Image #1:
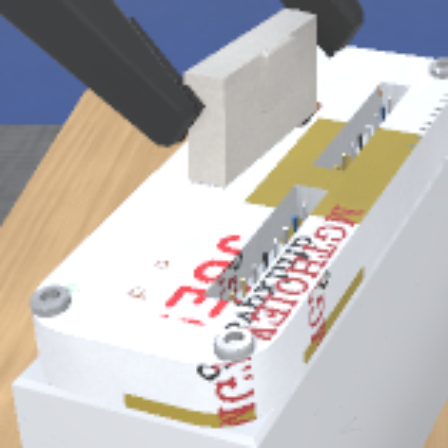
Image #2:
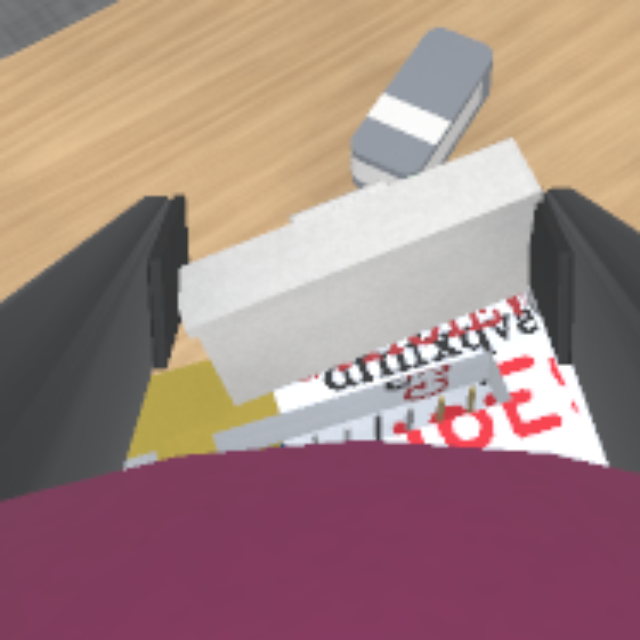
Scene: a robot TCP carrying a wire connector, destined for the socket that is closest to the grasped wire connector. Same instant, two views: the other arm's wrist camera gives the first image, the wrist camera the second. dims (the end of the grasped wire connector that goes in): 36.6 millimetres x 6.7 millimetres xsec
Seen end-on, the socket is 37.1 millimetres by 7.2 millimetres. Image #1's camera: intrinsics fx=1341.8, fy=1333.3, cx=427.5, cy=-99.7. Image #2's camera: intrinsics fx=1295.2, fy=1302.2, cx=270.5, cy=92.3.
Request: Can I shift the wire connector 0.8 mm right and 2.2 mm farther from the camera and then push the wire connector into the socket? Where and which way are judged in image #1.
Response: Not yet. Tilt the wire connector's upper end 4° left and 7° closer to the camera, pivoting on its lower end. Then make that move, and slide it straight in.
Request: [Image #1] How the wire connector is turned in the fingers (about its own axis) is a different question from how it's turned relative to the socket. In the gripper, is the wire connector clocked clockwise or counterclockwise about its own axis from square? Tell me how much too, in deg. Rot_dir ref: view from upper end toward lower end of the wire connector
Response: counterclockwise, 19°
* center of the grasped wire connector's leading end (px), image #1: [257, 145]
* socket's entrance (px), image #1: [269, 239]
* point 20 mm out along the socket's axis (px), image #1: [261, 145]
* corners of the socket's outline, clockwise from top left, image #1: [295, 184], [329, 190], [239, 303], [202, 295]
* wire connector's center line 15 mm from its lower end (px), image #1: [256, 65]
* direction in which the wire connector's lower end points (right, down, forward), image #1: [-0.03, 0.98, 0.22]
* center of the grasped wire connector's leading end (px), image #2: [379, 321]
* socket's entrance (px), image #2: [362, 416]
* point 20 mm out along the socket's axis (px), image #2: [361, 337]
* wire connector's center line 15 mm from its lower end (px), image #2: [359, 254]
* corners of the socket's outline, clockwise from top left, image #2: [212, 434], [490, 350], [512, 399], [227, 487]
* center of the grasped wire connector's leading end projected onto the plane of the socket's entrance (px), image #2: [379, 409]
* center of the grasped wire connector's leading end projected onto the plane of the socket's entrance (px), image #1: [265, 247]
